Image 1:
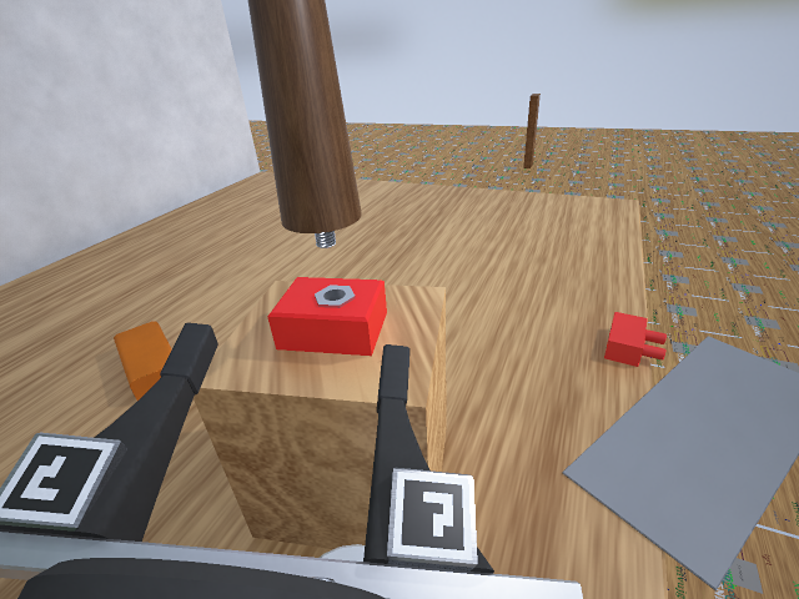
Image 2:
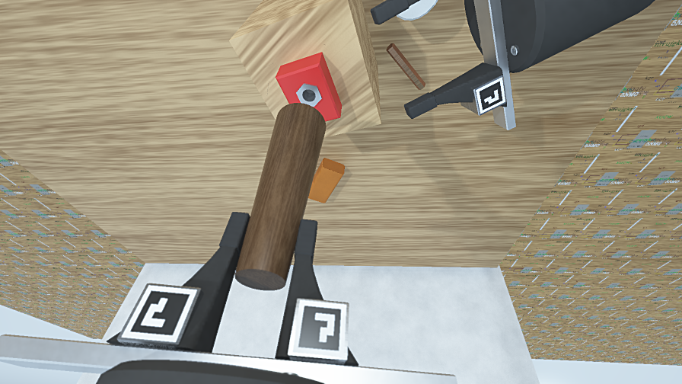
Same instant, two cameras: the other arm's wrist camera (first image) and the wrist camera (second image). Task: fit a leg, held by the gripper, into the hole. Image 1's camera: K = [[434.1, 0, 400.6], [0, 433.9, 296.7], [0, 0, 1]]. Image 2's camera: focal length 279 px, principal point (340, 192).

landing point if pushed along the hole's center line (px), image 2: (308, 95)
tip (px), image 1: (326, 244)
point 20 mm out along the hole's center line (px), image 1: (327, 252)
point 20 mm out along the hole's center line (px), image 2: (304, 111)
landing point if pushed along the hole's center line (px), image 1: (334, 294)
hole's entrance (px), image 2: (308, 95)
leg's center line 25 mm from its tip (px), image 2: (297, 139)
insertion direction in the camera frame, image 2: [0.06, -0.75, 0.66]
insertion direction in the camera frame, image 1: [0.06, 0.85, 0.53]
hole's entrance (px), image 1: (334, 294)
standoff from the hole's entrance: 23.4 mm
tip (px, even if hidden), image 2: (304, 114)
